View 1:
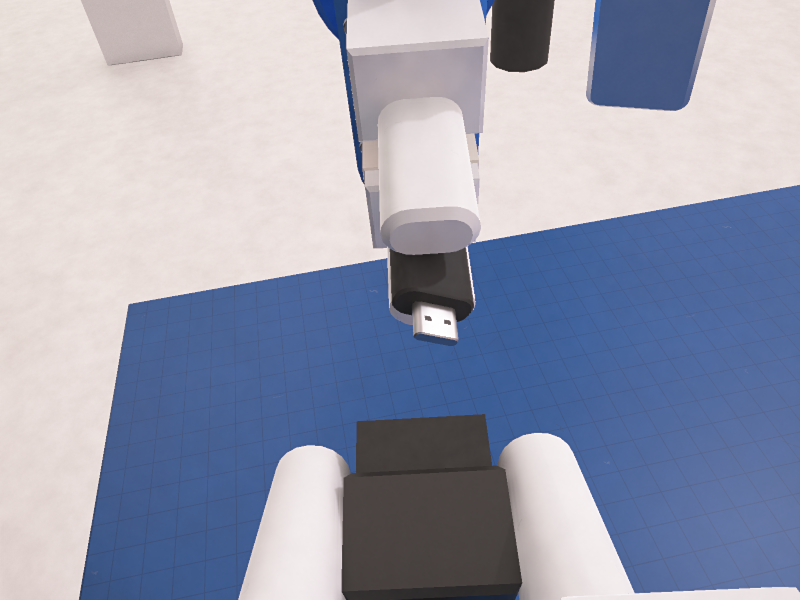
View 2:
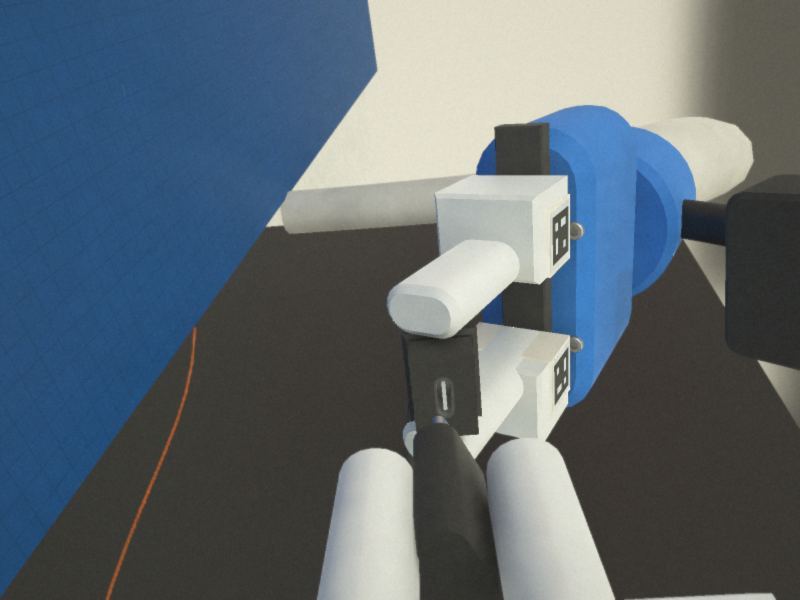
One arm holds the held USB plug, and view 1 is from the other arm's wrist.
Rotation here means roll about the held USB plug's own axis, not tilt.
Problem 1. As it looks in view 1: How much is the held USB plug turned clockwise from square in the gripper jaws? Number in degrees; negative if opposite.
24
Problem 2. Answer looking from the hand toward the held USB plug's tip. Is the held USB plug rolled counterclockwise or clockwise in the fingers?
counterclockwise
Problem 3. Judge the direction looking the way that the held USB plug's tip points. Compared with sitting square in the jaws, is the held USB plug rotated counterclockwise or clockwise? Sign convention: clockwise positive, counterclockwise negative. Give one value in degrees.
-24
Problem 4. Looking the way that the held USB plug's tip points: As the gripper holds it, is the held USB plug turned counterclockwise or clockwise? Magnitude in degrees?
counterclockwise, 24°
